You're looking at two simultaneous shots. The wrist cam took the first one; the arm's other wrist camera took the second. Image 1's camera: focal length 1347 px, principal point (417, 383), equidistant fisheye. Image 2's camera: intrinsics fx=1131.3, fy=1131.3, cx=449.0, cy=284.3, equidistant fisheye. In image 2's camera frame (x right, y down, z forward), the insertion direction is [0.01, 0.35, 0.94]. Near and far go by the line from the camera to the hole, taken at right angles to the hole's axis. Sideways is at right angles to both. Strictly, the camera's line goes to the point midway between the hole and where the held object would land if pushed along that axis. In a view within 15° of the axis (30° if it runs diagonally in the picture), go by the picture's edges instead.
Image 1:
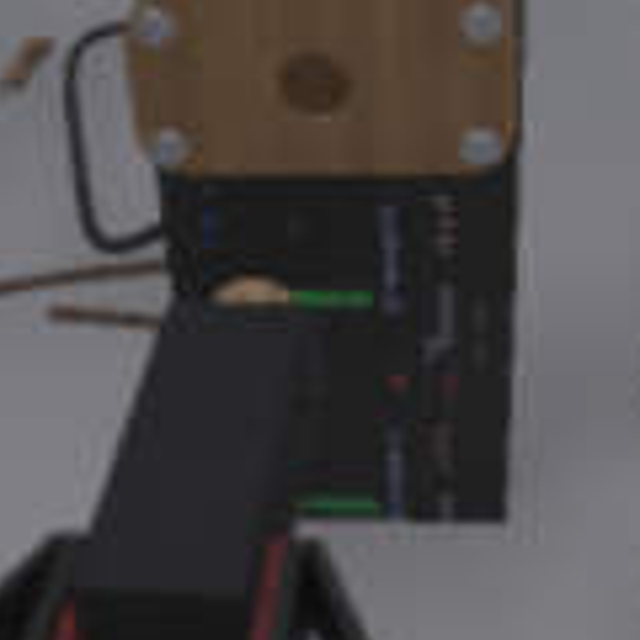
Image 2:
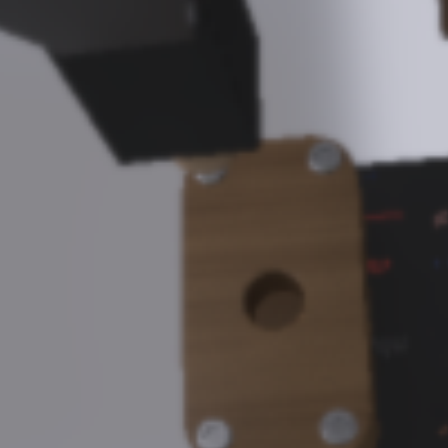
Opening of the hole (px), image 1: (313, 87)
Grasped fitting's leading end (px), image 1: (255, 314)
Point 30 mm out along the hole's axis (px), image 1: (292, 179)
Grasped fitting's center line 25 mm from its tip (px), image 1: (220, 448)
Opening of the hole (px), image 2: (274, 299)
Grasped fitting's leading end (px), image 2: (207, 139)
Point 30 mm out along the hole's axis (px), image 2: (243, 231)
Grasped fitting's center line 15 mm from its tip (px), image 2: (179, 79)
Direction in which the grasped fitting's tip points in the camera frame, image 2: [0.02, 0.33, 0.94]
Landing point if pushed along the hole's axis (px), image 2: (280, 304)
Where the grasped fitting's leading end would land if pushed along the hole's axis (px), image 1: (307, 93)
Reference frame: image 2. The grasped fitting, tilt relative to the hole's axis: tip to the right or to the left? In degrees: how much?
1° right
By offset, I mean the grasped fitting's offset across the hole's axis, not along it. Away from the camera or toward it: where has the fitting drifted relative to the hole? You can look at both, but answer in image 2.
Toward it
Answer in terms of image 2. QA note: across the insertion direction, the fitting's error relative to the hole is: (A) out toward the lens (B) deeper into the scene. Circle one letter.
A
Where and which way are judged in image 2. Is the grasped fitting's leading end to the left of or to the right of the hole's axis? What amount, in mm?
0.7 mm right
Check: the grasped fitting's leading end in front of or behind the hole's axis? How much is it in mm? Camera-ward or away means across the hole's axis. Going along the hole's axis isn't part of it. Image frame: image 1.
1.3 mm behind
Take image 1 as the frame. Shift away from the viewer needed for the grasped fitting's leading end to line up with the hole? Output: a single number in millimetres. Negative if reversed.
-1.3
